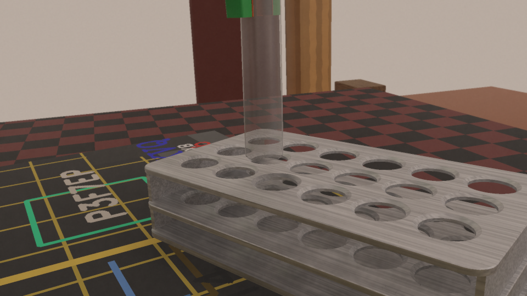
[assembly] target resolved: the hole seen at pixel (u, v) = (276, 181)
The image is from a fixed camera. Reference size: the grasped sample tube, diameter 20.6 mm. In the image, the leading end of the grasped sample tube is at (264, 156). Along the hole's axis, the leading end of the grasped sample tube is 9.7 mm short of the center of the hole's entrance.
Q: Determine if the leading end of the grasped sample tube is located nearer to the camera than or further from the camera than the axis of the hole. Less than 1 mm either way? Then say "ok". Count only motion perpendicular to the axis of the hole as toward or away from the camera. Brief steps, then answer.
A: Leading end at (264, 156), hole at (276, 181)
Gap along the axis ≈ 9.7 mm
Pushed straight in, it lands at (264, 173)
Its miss has a component of 8.8 px further from the camera
Scale that way ≈ 0.64 px/mm
Offset = 8.8 / 0.64 = 13.8 mm
Answer: Further
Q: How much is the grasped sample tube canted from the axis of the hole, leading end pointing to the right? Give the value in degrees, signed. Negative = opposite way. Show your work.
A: Leading end at (264, 156)
50 mm back along its center line: (262, 63)
If it were straight, that would be at (261, 63)
The difference has a component of 0.8 px to the right
At about 1.95 px/mm, that's 0.8 / 1.95 = 0.4 mm
Its tail end leans asin(0.4 / 50) = 0° that way
Answer: 0
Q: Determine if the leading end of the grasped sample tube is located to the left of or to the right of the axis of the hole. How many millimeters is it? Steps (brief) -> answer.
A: Leading end at (264, 156), hole at (276, 181)
Gap along the axis ≈ 9.7 mm
Pushed straight in, it lands at (264, 173)
Its miss has a component of 11.2 px to the left
Scale that way ≈ 1.87 px/mm
Offset = 11.2 / 1.87 = 6.0 mm
Answer: 6.0 mm left
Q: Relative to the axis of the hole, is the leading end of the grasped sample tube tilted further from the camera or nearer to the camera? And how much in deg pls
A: 1 degree nearer
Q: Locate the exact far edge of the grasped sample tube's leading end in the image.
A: (264, 151)
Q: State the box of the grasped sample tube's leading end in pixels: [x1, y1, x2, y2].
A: [247, 151, 281, 161]
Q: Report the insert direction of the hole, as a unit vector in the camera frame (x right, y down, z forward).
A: [0.03, 0.96, 0.28]
